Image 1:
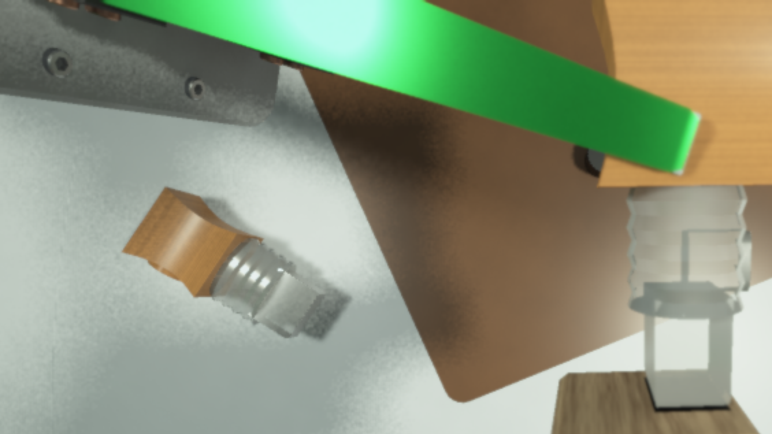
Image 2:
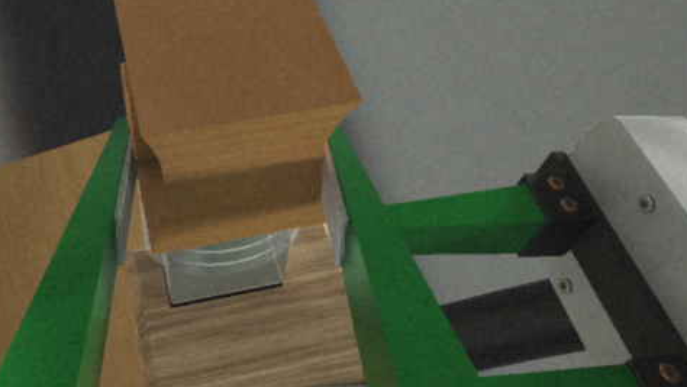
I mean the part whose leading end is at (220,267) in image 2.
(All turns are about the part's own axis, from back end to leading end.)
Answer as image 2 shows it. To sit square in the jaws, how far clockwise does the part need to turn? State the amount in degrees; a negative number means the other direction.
13
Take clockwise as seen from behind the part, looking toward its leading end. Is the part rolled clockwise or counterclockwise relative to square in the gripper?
counterclockwise
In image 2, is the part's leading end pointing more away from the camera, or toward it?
away
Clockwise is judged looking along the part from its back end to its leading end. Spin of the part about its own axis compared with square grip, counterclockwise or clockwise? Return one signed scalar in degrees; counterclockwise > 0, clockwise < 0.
13
